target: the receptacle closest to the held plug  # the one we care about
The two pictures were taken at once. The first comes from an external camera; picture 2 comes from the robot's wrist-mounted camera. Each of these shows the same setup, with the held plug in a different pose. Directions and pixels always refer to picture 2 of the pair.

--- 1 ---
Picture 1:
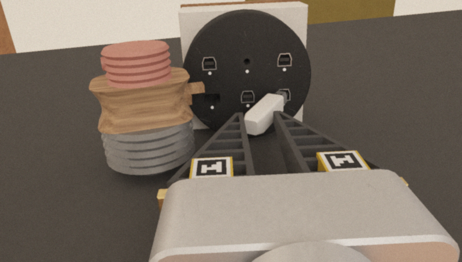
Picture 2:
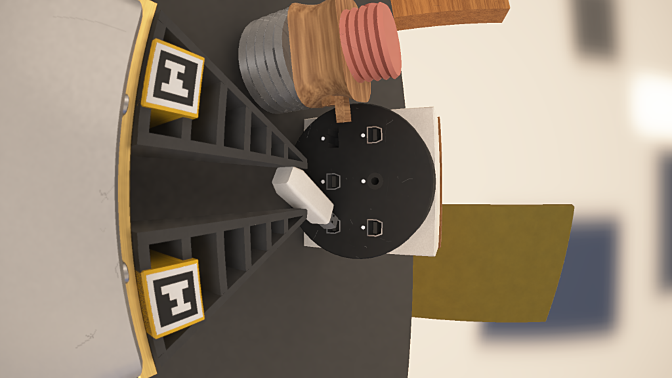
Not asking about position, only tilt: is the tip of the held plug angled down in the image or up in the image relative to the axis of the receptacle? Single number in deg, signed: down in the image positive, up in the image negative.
30
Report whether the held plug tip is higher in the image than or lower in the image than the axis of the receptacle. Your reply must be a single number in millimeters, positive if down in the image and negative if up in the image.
-2
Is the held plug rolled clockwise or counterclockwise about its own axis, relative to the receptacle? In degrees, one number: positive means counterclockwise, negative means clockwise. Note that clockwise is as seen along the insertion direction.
0
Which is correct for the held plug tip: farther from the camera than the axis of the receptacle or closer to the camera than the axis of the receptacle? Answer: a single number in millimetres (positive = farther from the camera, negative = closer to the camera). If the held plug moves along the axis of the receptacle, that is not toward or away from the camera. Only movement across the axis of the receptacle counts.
-1
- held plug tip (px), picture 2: (331, 222)
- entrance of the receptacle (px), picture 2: (333, 225)
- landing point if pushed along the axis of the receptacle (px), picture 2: (334, 222)
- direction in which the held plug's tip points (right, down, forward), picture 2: [0.42, 0.50, 0.76]
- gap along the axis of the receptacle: 4 mm

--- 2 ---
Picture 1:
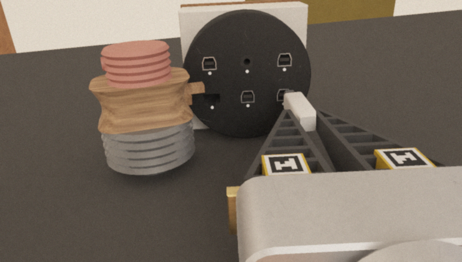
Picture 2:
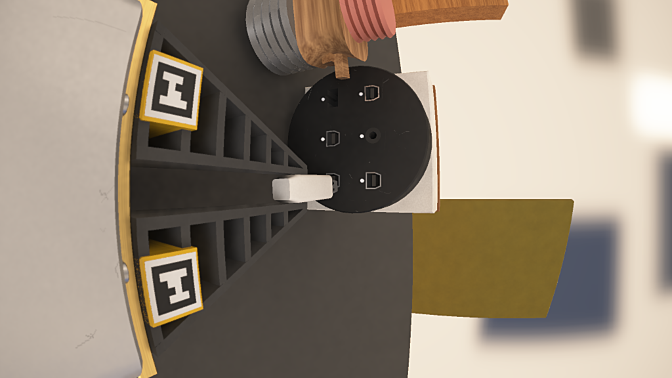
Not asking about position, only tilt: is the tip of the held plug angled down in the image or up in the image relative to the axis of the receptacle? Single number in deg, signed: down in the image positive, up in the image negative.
-2
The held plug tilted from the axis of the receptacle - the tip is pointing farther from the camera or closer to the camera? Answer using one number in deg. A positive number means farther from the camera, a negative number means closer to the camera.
0
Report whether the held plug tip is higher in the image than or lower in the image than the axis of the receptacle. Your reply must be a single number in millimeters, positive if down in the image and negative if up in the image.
3
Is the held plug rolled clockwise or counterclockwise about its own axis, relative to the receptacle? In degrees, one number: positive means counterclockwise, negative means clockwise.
2
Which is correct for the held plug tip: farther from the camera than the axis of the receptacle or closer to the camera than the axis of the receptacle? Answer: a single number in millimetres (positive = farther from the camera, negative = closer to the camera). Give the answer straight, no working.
-1
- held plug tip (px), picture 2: (331, 186)
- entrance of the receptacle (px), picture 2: (332, 181)
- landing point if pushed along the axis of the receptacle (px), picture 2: (333, 186)
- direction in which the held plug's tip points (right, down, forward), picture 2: [0.42, -0.03, 0.91]
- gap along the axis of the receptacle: 3 mm

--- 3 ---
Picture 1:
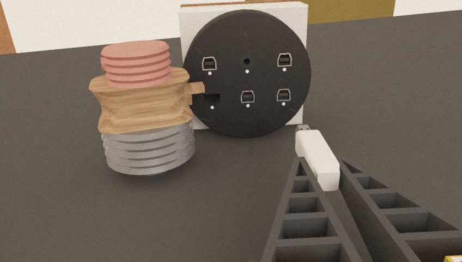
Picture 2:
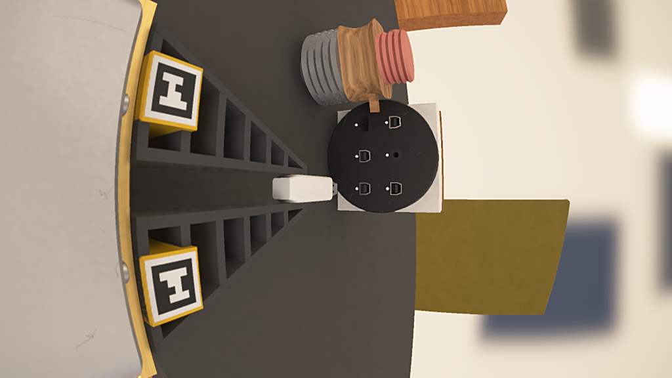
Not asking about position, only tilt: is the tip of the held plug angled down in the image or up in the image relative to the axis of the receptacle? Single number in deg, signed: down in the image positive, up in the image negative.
0
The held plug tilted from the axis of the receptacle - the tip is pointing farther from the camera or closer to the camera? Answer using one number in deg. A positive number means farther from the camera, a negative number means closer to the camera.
0
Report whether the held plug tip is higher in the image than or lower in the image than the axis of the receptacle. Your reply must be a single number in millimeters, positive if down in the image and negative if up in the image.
0
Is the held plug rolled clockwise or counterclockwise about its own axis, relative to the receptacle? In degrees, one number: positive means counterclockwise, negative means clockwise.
0
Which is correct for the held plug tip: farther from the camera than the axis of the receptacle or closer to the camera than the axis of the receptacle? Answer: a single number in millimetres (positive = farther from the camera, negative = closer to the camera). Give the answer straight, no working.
0
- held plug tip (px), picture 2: (331, 188)
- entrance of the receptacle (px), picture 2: (364, 188)
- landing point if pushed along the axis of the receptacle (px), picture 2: (364, 188)
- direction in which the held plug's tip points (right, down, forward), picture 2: [0.42, 0.00, 0.91]
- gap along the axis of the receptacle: 60 mm
